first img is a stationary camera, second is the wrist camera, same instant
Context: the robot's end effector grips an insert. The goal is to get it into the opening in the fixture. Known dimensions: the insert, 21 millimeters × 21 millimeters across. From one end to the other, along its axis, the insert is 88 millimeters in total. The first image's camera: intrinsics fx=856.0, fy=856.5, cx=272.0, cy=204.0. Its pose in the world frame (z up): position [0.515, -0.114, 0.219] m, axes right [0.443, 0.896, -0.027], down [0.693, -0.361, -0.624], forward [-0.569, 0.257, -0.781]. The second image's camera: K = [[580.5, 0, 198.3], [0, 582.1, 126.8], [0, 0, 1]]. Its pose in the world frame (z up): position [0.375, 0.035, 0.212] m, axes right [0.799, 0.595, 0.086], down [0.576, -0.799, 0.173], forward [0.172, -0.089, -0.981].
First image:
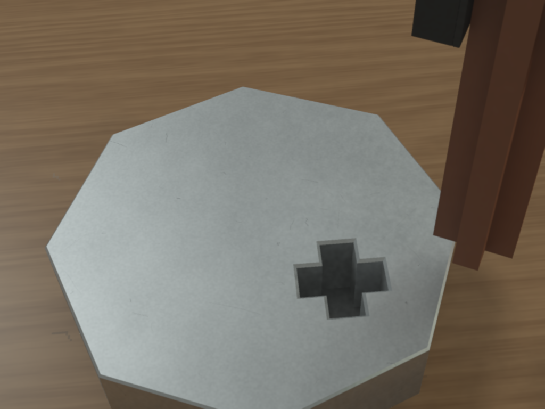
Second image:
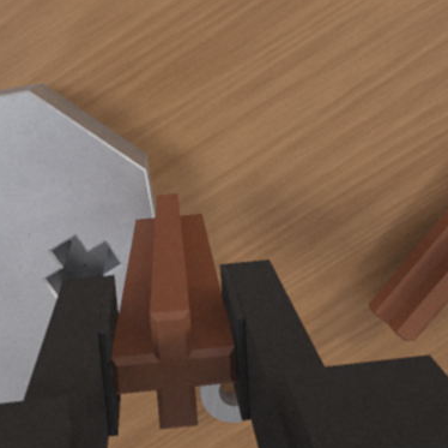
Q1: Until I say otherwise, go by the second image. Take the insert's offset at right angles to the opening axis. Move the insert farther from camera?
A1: Yes

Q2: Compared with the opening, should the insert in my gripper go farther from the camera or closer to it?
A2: It should go farther from the camera.

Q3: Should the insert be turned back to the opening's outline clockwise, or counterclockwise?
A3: counterclockwise

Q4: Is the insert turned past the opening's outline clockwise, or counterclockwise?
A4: clockwise

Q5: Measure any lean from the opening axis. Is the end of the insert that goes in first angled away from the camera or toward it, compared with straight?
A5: away

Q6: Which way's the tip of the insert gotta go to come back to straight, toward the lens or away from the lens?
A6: Toward

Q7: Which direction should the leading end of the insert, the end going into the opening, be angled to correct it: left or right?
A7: left

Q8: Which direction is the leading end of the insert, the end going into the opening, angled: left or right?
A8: right

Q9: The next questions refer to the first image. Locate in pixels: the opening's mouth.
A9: (342, 277)

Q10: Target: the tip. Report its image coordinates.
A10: (474, 240)

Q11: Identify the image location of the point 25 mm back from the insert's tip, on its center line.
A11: (490, 173)

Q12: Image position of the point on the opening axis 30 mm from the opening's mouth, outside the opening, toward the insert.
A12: (346, 208)

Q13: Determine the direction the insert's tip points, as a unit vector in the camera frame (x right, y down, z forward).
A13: [0.02, 0.67, 0.74]

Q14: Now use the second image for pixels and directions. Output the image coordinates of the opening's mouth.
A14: (83, 272)

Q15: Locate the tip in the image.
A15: (169, 225)

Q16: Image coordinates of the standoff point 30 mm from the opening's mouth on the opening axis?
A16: (71, 316)

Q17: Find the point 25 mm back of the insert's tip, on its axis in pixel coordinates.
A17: (170, 251)

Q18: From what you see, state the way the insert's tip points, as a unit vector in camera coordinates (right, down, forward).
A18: [-0.06, -0.12, 0.99]

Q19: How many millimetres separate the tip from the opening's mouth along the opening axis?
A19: 10.7 mm

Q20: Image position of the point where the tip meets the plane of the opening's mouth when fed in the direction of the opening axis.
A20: (168, 214)

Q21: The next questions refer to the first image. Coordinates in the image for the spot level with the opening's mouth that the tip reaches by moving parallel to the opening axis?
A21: (468, 263)

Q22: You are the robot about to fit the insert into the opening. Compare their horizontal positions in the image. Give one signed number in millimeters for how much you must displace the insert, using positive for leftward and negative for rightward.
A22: +32.8 mm

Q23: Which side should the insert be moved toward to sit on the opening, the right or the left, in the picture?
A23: left
